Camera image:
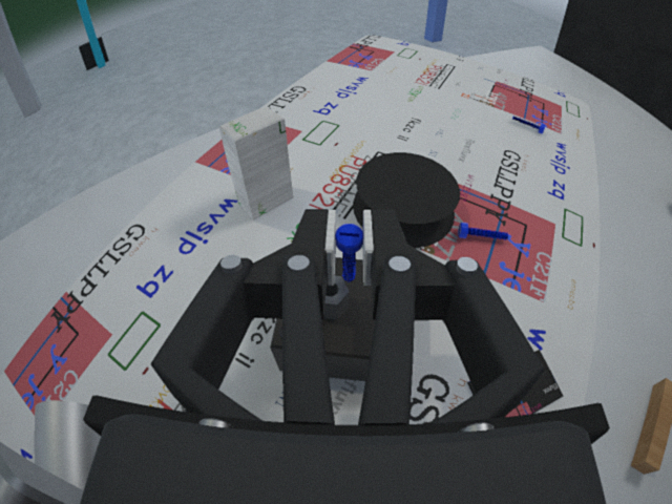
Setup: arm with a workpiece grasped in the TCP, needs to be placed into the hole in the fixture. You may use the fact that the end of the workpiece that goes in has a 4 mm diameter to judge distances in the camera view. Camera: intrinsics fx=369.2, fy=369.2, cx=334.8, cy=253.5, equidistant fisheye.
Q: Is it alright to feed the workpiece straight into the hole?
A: No. Swing the workpiece's top 8° farther from the camera, pivoting on its tip. Move the workpiece 6.0 mm left and 3.7 mm closer to the camera. Then push it straight in.
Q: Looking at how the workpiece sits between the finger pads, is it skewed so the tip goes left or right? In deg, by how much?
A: 0°
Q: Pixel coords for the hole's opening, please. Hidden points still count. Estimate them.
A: (330, 289)
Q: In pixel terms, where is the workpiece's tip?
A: (348, 276)
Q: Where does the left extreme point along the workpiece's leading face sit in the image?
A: (342, 276)
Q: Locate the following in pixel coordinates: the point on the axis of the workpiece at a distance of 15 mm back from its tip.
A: (349, 254)
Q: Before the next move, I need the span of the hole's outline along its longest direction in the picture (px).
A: 17
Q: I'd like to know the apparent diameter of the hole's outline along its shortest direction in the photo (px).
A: 15
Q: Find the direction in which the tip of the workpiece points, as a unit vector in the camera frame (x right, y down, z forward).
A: [0.03, 0.48, 0.88]
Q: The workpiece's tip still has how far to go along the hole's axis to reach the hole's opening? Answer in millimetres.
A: 1.7 mm
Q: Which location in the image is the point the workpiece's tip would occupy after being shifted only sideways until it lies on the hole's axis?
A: (330, 286)
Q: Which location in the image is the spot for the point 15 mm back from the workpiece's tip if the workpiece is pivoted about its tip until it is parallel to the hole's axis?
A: (350, 248)
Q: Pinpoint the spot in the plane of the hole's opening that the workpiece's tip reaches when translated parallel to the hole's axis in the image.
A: (348, 279)
